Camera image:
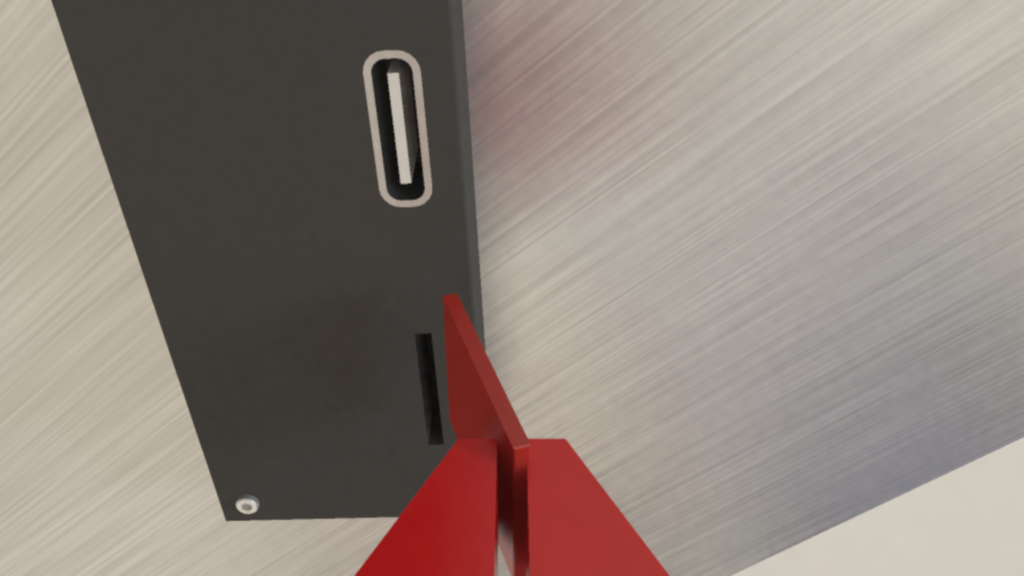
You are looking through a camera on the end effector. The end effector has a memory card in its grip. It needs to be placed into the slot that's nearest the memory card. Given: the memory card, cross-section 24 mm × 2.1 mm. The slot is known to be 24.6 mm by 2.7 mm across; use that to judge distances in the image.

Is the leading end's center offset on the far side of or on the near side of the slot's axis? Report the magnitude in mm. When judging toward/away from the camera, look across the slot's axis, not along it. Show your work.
Leading end at (452, 359), slot at (429, 391)
Gap along the axis ≈ 7.5 mm
Pushed straight in, it lands at (455, 328)
Its miss has a component of 65.2 px to the near side
Scale that way ≈ 4.75 px/mm
Offset = 65.2 / 4.75 = 13.7 mm
Answer: 13.7 mm to the near side

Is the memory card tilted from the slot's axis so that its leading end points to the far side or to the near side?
Far side

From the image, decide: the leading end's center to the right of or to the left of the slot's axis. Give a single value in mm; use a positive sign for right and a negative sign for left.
3.0

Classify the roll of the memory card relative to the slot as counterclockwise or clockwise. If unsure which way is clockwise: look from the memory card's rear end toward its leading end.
Clockwise
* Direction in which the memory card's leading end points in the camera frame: [-0.32, -0.54, 0.78]
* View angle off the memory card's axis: 41°
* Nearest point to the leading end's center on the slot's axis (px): (426, 423)
